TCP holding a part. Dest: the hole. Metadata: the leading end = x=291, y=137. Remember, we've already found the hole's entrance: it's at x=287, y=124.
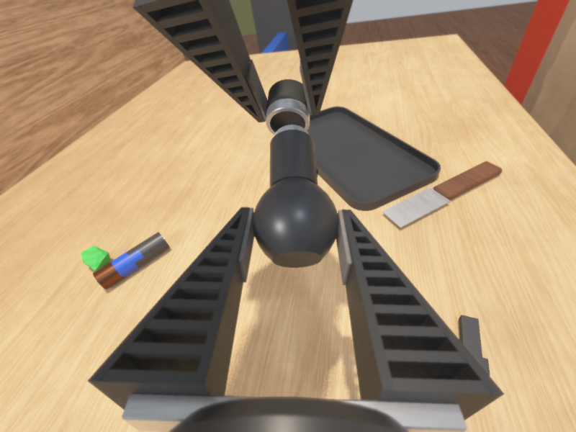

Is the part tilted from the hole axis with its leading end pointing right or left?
left
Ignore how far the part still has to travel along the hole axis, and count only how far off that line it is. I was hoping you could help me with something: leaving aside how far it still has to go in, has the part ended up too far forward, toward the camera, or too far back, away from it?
forward
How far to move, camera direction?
2 mm away from the camera.
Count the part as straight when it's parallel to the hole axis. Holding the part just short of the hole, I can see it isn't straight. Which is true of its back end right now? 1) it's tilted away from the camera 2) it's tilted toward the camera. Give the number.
2
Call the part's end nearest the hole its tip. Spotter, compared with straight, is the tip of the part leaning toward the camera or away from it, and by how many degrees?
Away from the camera, 4°
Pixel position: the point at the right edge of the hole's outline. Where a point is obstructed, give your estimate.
x=305, y=125
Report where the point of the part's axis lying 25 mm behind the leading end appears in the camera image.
x=293, y=171
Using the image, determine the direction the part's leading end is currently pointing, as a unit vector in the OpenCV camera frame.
[-0.03, -0.87, 0.49]
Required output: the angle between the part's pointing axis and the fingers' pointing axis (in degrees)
21
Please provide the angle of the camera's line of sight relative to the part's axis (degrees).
46
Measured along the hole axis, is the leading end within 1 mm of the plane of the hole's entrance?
no
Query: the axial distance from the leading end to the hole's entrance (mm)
11
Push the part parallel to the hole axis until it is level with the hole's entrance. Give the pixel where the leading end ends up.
x=291, y=122
